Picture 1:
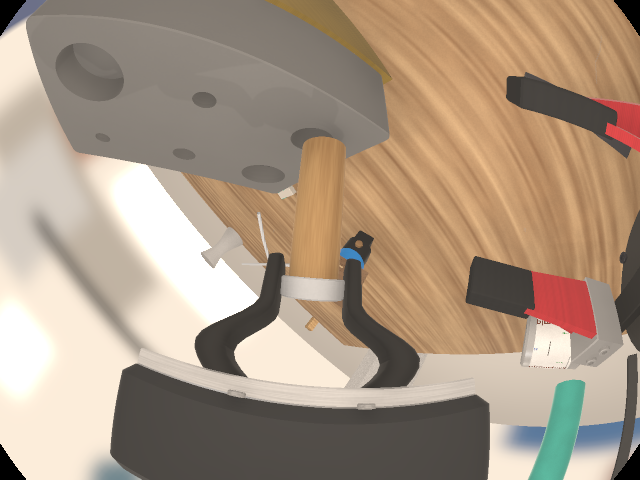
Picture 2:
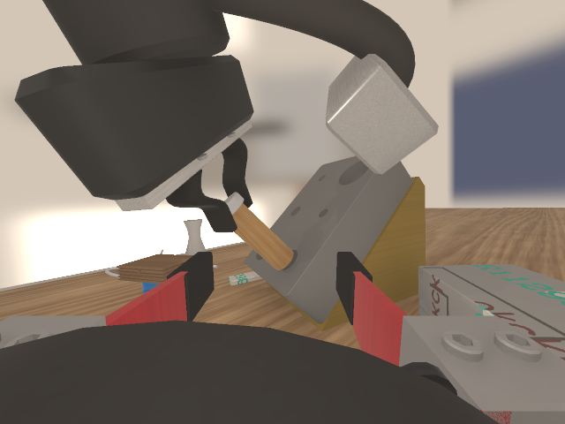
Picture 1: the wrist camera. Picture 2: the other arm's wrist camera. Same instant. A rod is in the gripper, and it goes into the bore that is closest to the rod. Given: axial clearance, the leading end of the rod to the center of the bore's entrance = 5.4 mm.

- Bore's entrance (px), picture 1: (312, 140)
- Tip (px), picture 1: (324, 148)
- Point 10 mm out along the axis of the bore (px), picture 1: (310, 160)
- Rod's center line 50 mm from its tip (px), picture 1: (313, 272)
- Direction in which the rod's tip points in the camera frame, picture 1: [0.08, -0.99, 0.15]
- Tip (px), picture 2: (284, 260)
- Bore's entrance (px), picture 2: (288, 259)
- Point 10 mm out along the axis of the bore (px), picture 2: (279, 251)
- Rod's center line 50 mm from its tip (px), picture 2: (234, 213)
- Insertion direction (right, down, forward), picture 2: [0.66, 0.66, 0.37]
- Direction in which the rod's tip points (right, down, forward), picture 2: [0.65, 0.68, 0.34]
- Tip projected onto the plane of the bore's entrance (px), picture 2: (289, 264)
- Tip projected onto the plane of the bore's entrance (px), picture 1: (324, 137)
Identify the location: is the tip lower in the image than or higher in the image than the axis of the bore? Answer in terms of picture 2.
Lower
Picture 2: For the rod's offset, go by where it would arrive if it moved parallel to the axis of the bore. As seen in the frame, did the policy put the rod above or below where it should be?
Below
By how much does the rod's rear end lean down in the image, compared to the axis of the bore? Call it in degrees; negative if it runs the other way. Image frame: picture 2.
-1
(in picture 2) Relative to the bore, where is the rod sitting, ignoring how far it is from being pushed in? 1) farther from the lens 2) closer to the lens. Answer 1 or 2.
2
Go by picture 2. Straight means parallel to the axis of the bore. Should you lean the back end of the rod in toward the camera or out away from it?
toward
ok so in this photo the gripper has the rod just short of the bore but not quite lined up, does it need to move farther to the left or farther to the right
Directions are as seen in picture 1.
farther to the left
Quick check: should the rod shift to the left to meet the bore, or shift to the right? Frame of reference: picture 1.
It should shift to the left.
